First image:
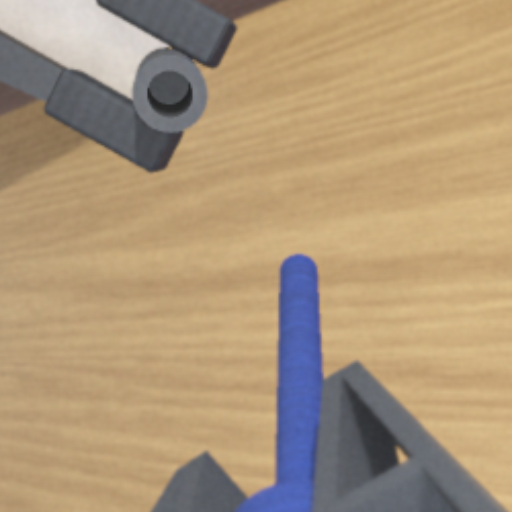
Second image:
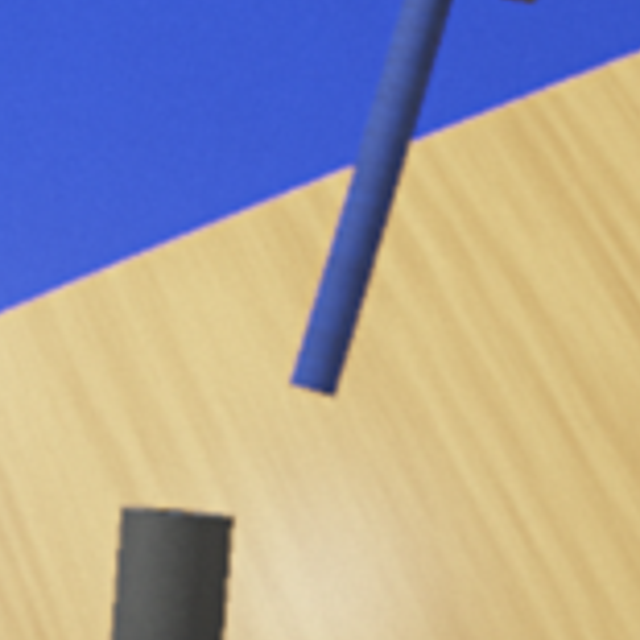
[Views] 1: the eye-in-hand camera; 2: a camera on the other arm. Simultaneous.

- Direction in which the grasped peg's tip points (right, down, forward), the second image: [-0.29, 0.96, 0.02]
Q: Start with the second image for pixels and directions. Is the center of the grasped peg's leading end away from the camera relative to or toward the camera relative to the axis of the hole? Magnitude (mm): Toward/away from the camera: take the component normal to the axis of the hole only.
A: Away, 25.1 mm
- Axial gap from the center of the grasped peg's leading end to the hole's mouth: 12.4 mm
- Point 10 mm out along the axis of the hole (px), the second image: [186, 399]
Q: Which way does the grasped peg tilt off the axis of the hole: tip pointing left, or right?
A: Left
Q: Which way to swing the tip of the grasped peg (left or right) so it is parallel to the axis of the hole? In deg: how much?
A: Right, 12 degrees
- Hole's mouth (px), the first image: [170, 94]
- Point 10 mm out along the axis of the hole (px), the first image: [170, 100]
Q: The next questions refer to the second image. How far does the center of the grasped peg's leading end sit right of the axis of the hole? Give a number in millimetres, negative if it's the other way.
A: 12.0
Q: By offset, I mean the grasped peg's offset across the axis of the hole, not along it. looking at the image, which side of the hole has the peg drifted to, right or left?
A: right
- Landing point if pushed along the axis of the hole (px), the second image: [302, 509]
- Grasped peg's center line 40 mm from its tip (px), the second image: [418, 34]
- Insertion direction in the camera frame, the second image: [-0.08, 1.00, 0.00]
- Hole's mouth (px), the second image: [177, 511]
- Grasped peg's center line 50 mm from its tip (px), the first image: [301, 481]
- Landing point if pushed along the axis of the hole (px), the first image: [288, 252]
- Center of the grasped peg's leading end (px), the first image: [298, 271]
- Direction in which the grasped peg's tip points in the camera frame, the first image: [0.00, -0.49, 0.87]
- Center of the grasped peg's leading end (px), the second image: [311, 391]
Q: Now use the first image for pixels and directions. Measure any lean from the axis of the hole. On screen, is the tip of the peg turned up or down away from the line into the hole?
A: up
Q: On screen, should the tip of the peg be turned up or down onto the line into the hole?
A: down
